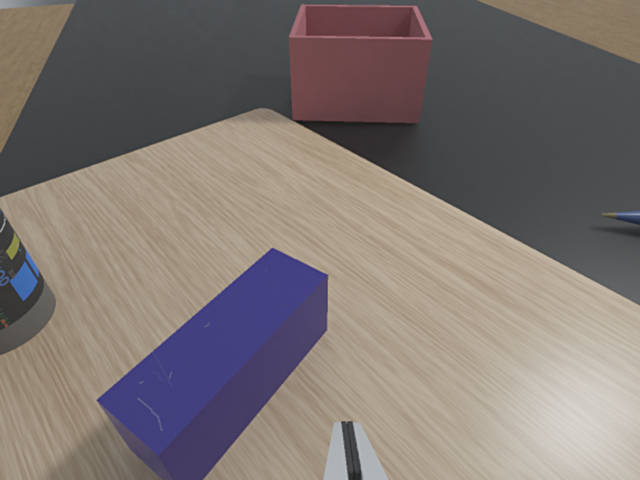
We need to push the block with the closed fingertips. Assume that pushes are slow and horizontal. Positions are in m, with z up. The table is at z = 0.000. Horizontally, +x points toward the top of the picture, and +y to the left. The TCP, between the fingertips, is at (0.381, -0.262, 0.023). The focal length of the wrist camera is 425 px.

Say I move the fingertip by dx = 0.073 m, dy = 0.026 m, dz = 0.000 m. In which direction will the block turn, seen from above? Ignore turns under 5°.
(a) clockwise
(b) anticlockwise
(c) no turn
b
